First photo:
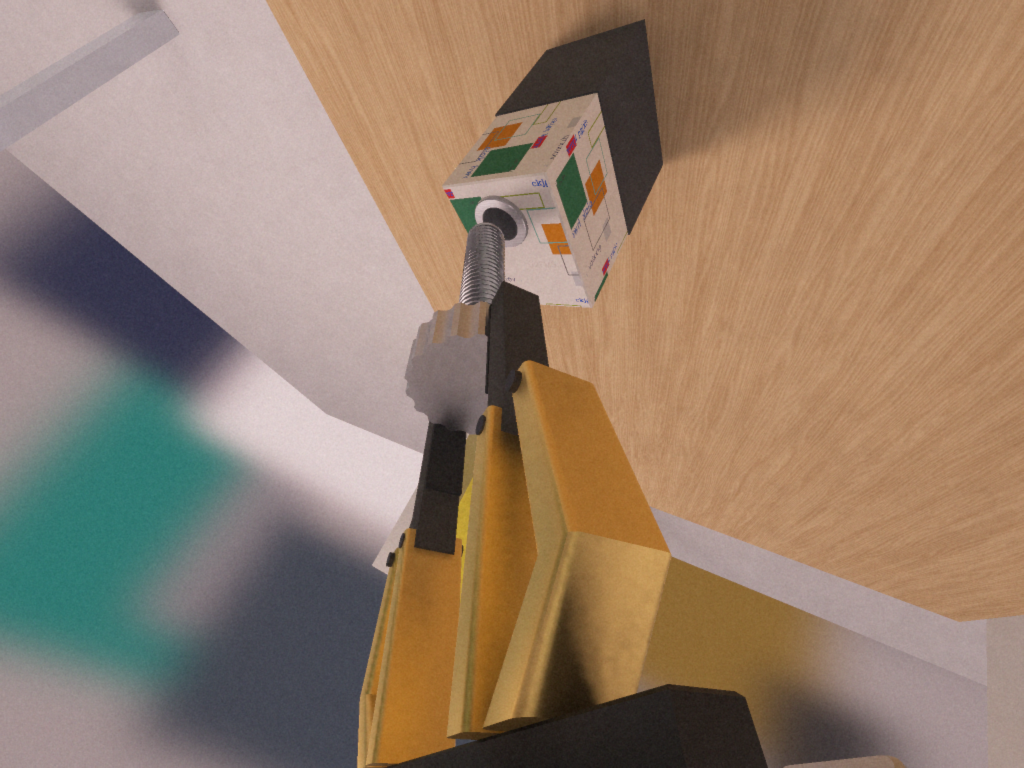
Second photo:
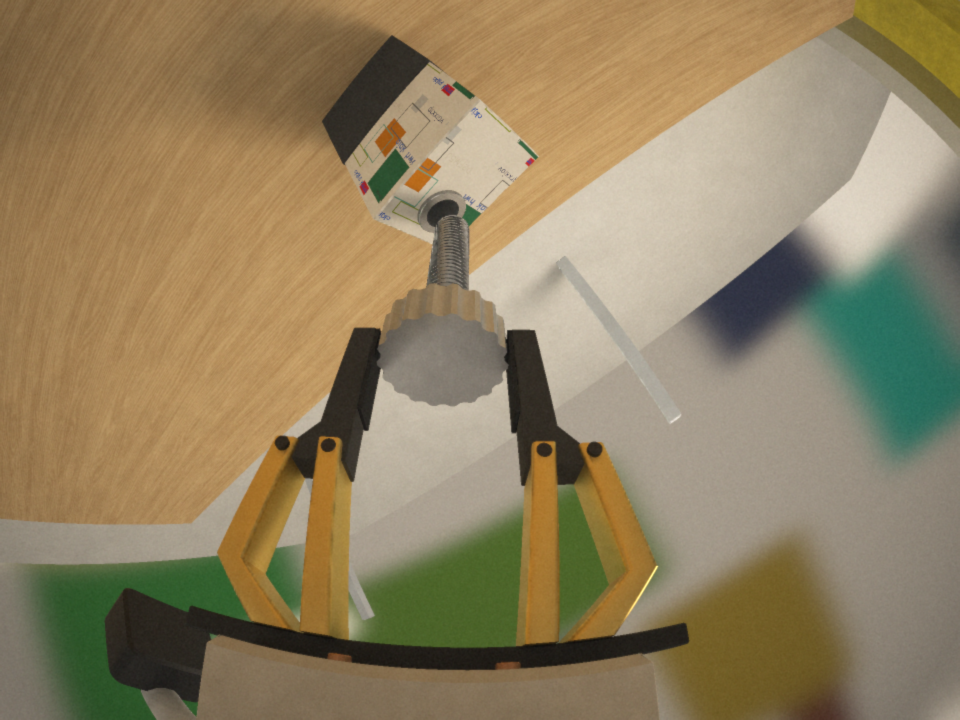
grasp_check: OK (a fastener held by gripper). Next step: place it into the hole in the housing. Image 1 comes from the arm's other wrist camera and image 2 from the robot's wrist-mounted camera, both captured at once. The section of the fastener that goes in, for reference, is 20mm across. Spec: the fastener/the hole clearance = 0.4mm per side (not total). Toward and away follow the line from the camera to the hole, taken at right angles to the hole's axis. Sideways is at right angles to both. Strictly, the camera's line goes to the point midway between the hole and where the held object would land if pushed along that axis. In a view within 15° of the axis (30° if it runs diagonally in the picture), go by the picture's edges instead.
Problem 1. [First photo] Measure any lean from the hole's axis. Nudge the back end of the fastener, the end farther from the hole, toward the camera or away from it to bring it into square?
Away from it
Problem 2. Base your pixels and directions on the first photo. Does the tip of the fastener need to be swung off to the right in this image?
Yes.
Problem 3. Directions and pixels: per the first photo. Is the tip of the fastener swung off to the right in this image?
No.
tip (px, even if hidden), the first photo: (486, 240)
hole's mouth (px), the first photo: (499, 224)
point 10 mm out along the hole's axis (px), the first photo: (491, 237)
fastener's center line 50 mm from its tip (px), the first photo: (482, 293)
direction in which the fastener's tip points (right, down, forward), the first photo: [-0.01, -0.71, 0.70]
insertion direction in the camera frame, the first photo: [0.43, -0.81, 0.40]
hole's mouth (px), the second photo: (443, 213)
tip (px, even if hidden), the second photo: (452, 229)
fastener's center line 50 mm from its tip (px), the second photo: (448, 275)
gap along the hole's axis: 13.8 mm
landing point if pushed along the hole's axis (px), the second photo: (442, 215)
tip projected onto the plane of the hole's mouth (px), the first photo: (497, 222)
